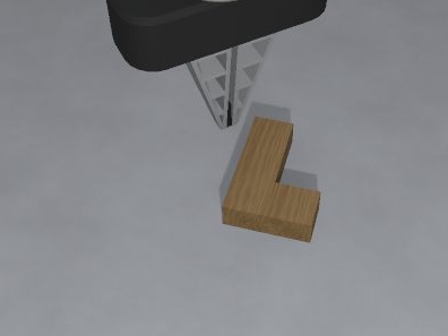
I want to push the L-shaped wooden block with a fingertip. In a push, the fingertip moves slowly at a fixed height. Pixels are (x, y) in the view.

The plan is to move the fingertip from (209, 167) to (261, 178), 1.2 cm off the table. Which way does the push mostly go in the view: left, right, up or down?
right

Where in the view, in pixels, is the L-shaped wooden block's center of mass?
(267, 182)

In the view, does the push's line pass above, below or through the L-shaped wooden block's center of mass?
Through it

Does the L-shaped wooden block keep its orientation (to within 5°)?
Yes
